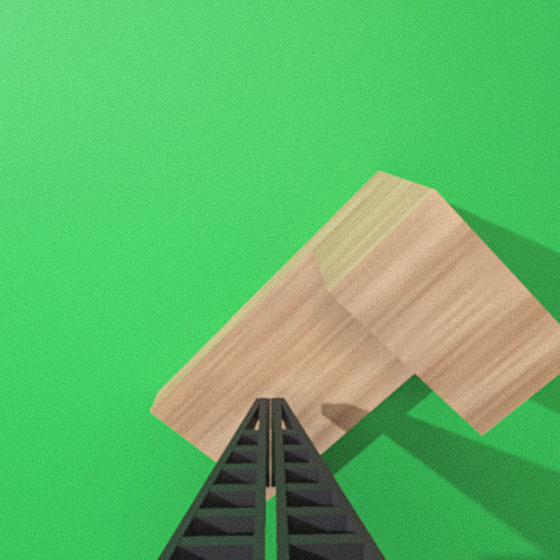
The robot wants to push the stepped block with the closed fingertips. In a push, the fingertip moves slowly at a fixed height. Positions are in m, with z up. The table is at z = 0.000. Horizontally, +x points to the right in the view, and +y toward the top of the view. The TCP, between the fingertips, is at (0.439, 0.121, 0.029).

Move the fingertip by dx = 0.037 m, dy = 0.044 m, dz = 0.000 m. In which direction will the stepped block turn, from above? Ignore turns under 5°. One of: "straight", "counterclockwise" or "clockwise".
clockwise
